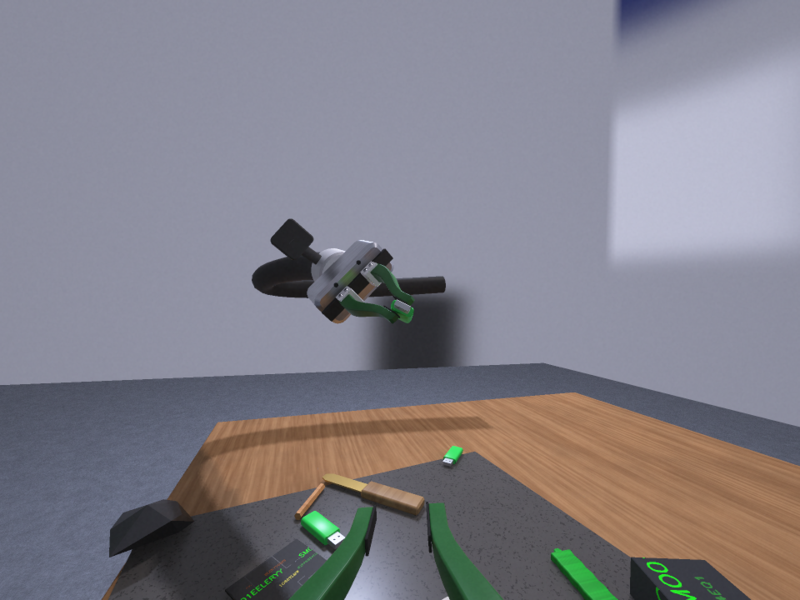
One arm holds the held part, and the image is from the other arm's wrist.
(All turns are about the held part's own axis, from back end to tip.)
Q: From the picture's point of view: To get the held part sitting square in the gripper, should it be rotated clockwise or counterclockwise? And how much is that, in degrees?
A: Clockwise, 16°
